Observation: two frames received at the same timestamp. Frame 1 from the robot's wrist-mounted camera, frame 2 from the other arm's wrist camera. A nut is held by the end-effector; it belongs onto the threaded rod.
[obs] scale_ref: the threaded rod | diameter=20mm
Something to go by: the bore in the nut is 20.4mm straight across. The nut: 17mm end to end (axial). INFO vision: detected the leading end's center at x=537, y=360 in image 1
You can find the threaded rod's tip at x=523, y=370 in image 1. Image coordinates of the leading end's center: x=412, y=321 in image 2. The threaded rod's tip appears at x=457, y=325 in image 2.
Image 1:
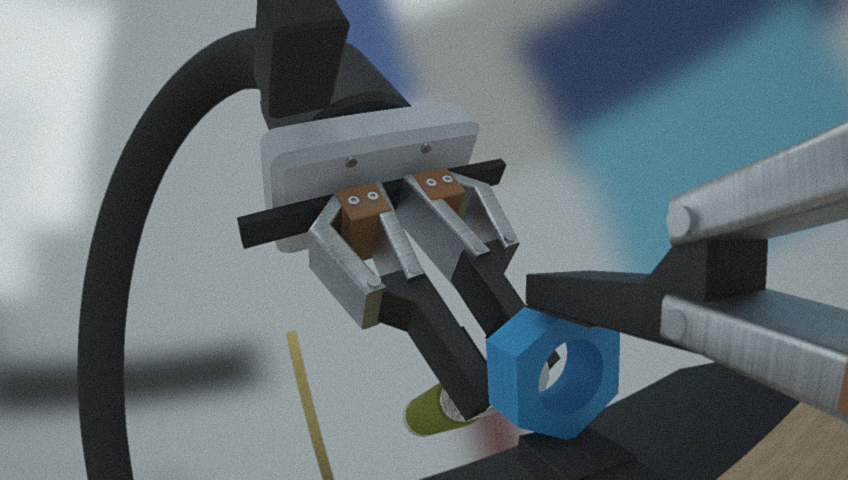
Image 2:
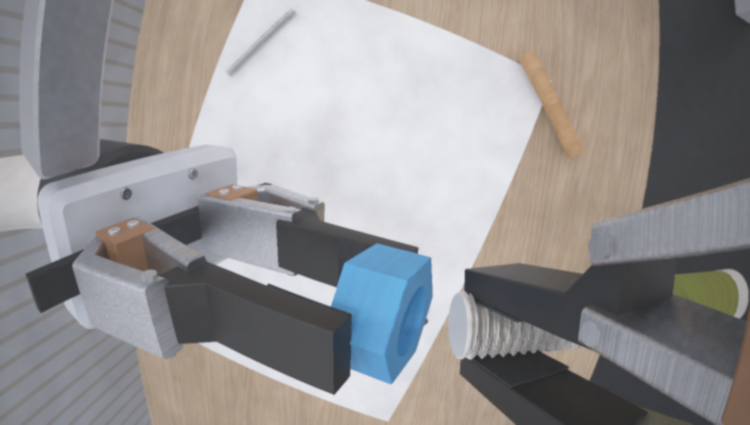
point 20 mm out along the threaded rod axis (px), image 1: x=555, y=353
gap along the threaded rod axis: 13 mm
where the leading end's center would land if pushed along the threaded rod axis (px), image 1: x=517, y=370
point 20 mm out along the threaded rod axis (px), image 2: x=386, y=326
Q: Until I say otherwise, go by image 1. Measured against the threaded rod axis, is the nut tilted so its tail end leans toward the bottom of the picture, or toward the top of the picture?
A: down
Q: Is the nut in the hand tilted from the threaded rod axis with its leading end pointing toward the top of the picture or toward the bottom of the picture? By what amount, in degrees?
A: 29° up
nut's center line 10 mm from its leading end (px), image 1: x=557, y=370
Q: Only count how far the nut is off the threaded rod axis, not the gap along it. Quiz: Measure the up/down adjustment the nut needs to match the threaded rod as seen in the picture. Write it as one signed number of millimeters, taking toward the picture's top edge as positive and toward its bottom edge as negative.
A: -1 mm
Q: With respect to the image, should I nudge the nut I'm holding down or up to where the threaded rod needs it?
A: down
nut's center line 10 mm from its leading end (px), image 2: x=379, y=311
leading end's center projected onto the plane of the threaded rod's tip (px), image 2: x=458, y=320
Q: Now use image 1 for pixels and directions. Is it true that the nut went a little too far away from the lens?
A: No
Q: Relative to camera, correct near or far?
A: Far
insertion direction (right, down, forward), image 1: [-0.24, 0.48, 0.85]
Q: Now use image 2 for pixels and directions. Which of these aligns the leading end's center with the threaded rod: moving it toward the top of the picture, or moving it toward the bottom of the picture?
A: down
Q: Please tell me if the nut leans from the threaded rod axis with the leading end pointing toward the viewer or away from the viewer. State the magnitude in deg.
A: 25° toward
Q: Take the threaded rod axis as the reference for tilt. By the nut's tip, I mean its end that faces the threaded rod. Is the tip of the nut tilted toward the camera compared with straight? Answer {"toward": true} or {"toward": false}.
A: {"toward": true}
